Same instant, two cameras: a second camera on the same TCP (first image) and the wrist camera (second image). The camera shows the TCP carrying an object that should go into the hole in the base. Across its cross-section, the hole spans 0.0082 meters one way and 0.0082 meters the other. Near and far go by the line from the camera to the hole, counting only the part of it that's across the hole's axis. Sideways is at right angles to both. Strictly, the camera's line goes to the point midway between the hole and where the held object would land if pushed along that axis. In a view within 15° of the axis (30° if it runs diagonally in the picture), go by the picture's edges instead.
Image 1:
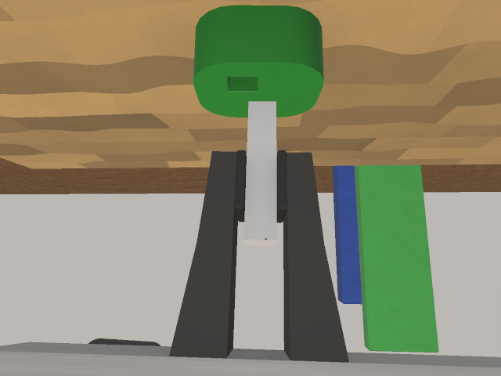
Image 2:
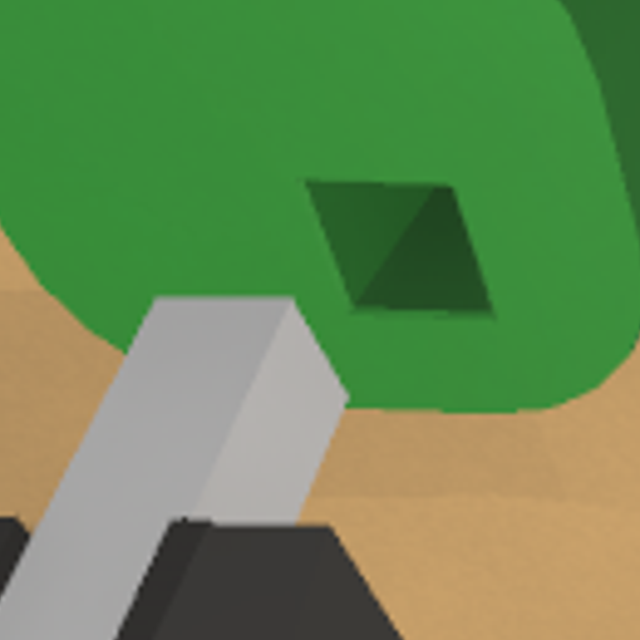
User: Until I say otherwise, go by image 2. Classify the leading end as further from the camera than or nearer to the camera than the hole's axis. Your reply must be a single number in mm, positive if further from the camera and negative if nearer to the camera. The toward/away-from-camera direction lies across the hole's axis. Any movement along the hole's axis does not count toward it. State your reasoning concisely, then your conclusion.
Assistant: Image 2: leading end at (254, 348), hole at (398, 251)
Image 1: leading end at (262, 109), hole at (243, 84)
Let g be the gap along the axis, d the offset away from image 2's camera, and s the offset to the right in image 2
s ≈ -3.0 mm
In image 2 it looks 8.6 mm out along the axis: 0.66 g + 0.75 d + 0.01 s = 8.6
In image 1 it looks 6.2 mm out along the axis: 0.88 g - 0.36 d - 0.31 s = 6.2
Solving: g = 7.9 mm, d = 4.6 mm
=> 4.6

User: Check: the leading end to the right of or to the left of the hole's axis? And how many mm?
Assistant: Left, 3.0 mm

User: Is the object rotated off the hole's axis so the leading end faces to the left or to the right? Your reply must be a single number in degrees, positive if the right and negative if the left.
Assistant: -7

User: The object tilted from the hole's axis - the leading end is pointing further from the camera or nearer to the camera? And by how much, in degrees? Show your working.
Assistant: Leading end at (254, 348)
10 mm back along its center line: (189, 487)
If it were straight, that would be at (171, 463)
The difference has a component of 14.5 px further from the camera
At about 13.31 px/mm, that's 14.5 / 13.31 = 1.1 mm
Its rear end leans asin(1.1 / 10) = 6° that way, so its leading end points nearer to the camera
=> Nearer, 6°
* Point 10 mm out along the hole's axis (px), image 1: (242, 118)
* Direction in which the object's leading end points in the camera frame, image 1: [0.03, -0.94, 0.35]
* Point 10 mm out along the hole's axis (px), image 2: (328, 355)
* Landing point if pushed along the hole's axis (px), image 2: (313, 268)
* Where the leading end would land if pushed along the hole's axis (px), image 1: (262, 82)

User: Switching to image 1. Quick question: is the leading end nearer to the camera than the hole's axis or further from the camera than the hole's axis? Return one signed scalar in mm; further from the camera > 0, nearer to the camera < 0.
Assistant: -1.3

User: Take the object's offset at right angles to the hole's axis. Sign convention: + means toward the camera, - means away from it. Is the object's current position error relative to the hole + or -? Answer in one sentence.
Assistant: The error is +.
